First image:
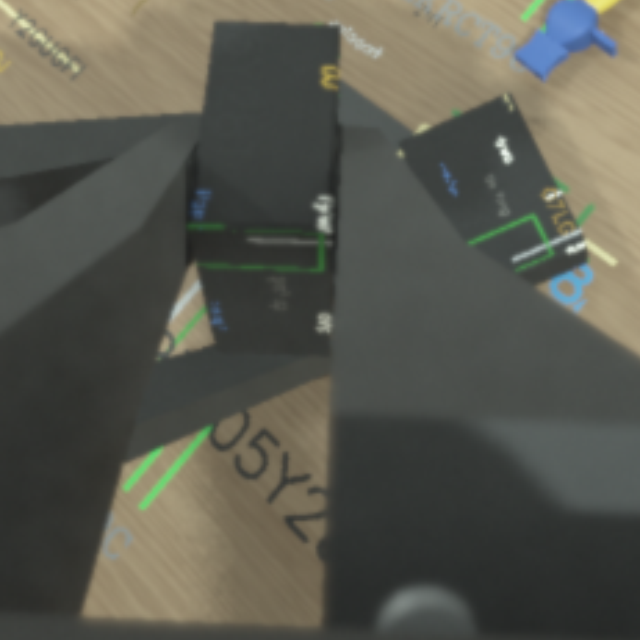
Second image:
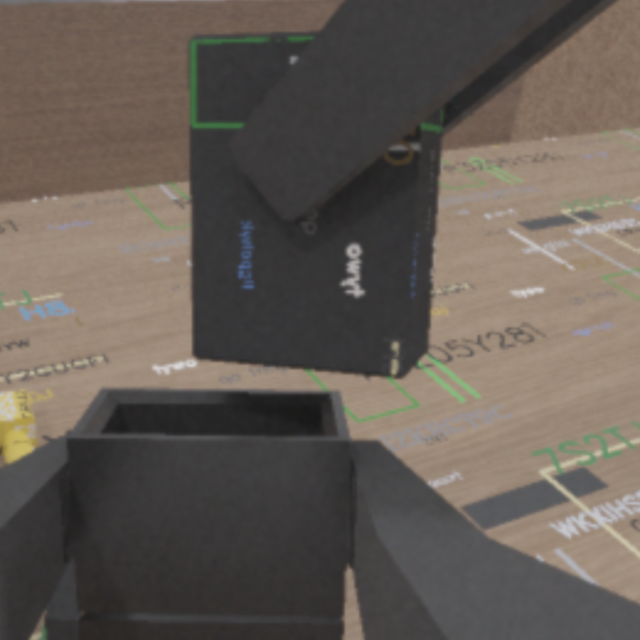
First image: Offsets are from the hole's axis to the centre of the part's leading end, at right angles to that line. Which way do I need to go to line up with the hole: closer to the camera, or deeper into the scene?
Deeper into the scene.
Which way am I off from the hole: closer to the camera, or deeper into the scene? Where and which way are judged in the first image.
Closer to the camera.
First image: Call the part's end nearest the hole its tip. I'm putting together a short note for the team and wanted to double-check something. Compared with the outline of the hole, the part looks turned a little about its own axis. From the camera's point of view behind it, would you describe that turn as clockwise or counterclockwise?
Clockwise
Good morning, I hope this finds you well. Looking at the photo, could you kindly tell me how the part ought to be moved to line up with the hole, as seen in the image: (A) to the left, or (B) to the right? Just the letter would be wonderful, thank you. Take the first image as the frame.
A
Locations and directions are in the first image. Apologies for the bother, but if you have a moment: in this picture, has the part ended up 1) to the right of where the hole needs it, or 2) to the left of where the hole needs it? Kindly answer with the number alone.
1
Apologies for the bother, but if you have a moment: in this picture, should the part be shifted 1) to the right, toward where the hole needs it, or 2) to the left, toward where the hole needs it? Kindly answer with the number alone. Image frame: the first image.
2
